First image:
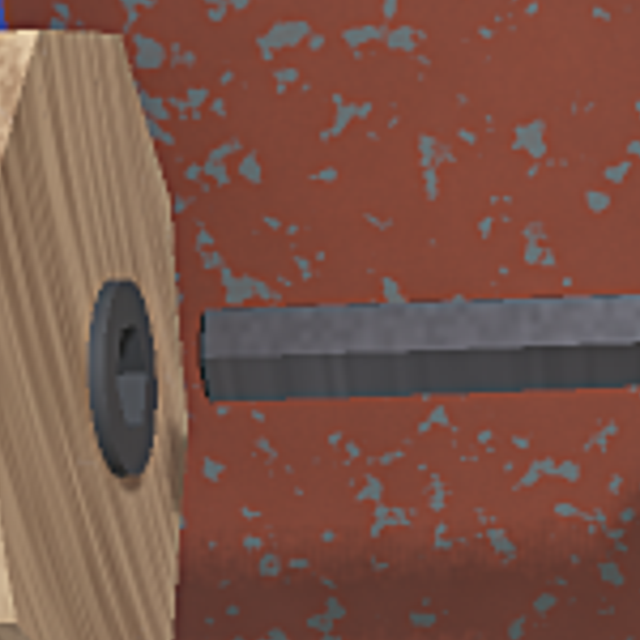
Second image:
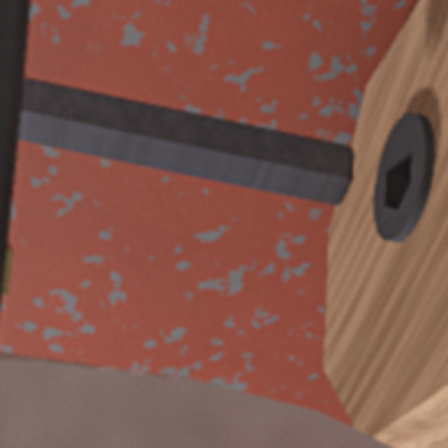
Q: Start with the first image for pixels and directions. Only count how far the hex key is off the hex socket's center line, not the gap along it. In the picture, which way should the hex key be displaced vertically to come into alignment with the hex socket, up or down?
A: Down
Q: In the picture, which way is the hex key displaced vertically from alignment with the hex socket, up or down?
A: Up
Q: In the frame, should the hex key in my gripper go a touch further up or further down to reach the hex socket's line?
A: down
